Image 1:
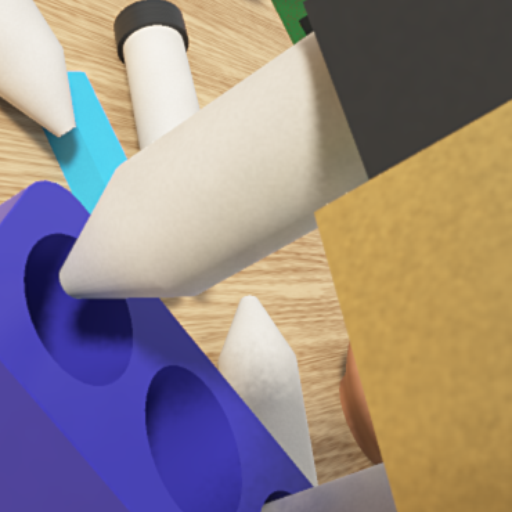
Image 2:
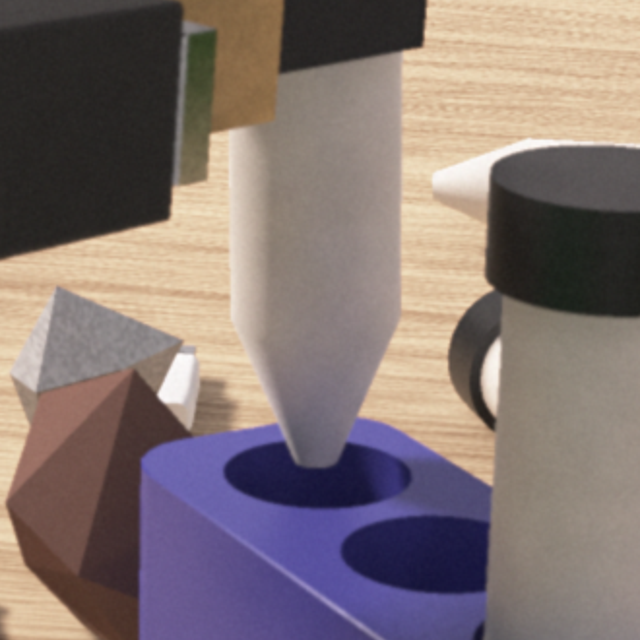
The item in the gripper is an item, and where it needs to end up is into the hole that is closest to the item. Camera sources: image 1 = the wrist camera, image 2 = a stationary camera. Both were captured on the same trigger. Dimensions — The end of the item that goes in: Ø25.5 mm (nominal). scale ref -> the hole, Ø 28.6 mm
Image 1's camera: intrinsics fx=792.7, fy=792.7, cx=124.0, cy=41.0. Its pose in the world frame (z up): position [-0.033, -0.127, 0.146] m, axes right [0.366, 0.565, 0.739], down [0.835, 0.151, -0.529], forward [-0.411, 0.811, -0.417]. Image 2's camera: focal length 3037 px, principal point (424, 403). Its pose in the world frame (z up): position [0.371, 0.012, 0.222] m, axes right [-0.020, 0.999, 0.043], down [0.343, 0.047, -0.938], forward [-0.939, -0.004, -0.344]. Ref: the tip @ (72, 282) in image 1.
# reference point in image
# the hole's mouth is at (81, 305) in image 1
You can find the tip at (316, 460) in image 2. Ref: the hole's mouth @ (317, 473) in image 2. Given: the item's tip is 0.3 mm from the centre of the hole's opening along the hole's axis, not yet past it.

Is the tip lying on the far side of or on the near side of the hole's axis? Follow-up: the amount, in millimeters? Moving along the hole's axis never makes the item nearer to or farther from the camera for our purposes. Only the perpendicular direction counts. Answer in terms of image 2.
Far side, 4.5 mm
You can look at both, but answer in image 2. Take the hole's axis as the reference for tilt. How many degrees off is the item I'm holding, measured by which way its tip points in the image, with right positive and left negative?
2°
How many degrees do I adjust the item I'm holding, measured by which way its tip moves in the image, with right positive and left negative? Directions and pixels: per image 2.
-2°
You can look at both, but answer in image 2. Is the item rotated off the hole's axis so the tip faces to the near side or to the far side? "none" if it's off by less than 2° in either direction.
none
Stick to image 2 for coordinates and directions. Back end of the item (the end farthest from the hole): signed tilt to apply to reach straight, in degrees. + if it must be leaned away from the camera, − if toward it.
-2°
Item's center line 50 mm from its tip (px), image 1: (287, 148)
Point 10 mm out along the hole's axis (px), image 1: (121, 284)
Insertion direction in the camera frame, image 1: [-0.74, 0.53, 0.42]
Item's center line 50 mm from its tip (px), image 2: (315, 139)
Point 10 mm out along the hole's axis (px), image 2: (319, 411)
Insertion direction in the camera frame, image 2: [-0.04, 0.94, 0.34]
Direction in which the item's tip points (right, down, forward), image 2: [-0.01, 0.95, 0.32]
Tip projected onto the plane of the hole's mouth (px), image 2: (316, 462)
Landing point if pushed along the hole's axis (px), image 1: (71, 282)
